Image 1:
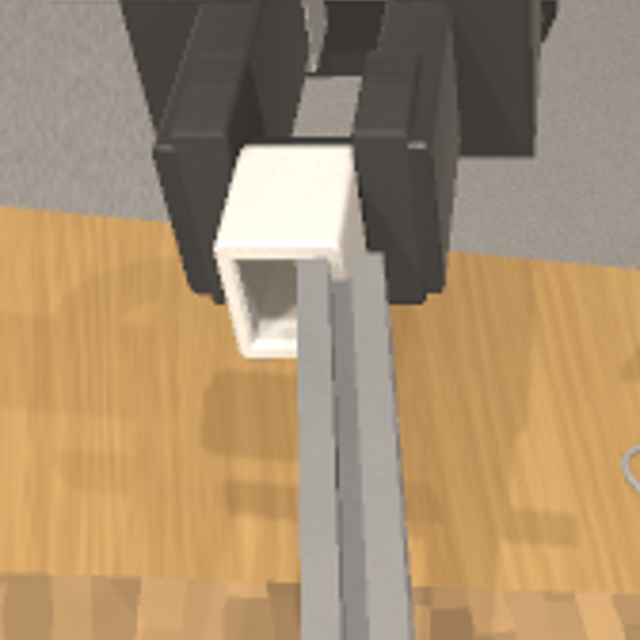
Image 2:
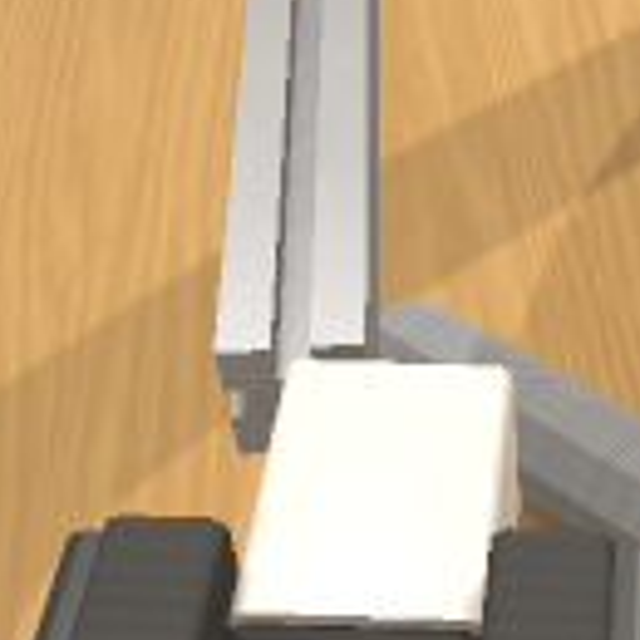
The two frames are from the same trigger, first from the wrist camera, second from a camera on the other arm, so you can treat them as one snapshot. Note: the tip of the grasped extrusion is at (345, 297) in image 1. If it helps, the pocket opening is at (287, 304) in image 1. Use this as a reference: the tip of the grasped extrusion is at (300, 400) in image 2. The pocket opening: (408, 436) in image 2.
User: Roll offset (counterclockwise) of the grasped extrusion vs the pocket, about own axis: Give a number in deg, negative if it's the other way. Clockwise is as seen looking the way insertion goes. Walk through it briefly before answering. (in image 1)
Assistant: Across its tip, its midline runs from (303, 300) to (387, 294)
Matched to the pocket, that would run from (303, 300) to (387, 293)
So it's rolled about 0°
Answer: 0

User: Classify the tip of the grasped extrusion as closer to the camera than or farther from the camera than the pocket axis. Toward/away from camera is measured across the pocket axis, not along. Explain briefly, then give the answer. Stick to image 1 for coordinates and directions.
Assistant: Image 1: tip at (345, 297), pocket at (287, 304)
Image 2: tip at (300, 400), pocket at (408, 436)
Let g be the gap along the axis, d the offset away from image 1's camera, and s the offset to the right in image 1
s ≈ 6.4 mm
In image 1 it looks -2.9 mm out along the axis: 0.57 g + 0.82 d - 0.03 s = -2.9
In image 2 it looks 1.2 mm out along the axis: 0.74 g - 0.58 d - 0.34 s = 1.2
Solving: g = 1.3 mm, d = -4.2 mm
Answer: Closer

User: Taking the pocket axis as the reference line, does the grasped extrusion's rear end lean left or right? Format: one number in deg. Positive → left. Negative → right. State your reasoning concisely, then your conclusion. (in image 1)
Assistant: Tip at (345, 297)
50 mm back along its center line: (359, 599)
If it were straight, that would be at (293, 600)
The difference has a component of 64.1 px right
At about 10.3 px/mm, that's 64.1 / 10.3 = 6.2 mm
Its rear end leans asin(6.2 / 50) = 7° that way, so its tip points left
Answer: -7

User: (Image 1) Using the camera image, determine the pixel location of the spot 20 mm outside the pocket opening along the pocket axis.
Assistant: (265, 411)

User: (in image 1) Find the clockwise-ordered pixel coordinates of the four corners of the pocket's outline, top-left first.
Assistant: (235, 263), (322, 262), (337, 344), (254, 344)

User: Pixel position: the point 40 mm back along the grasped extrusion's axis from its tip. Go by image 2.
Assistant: (314, 68)

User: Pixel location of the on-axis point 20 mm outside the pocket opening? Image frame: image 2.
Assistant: (438, 247)

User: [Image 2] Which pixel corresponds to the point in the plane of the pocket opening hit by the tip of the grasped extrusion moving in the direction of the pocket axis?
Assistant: (297, 414)

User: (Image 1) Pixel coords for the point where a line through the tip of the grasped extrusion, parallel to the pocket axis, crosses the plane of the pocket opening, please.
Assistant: (346, 290)
